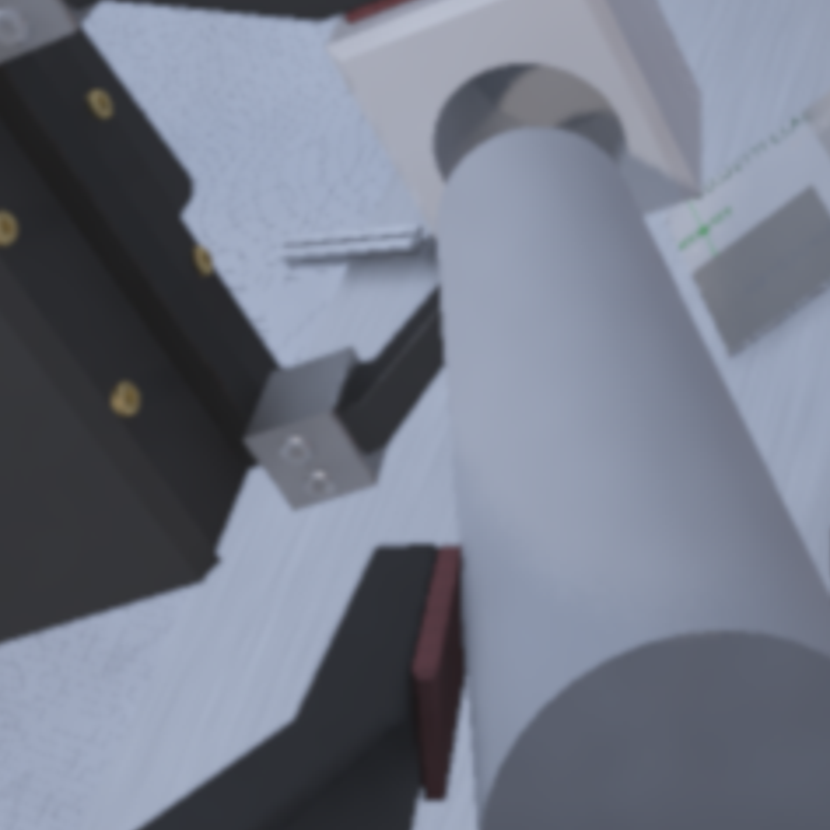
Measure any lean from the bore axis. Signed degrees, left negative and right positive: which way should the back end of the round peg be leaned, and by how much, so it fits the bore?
-8.2°
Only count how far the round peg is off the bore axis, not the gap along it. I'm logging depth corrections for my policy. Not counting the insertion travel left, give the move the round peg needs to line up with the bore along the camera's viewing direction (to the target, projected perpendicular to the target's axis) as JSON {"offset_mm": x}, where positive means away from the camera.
{"offset_mm": -4.0}
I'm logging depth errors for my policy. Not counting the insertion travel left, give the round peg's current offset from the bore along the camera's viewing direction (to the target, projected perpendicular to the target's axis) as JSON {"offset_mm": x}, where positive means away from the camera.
{"offset_mm": 4.0}
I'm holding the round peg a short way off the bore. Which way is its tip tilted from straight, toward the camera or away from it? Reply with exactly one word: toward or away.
away
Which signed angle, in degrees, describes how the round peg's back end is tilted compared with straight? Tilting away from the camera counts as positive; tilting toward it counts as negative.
-16.3°
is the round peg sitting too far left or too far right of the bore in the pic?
too far right
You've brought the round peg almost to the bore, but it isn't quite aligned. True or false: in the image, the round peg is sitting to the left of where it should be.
False
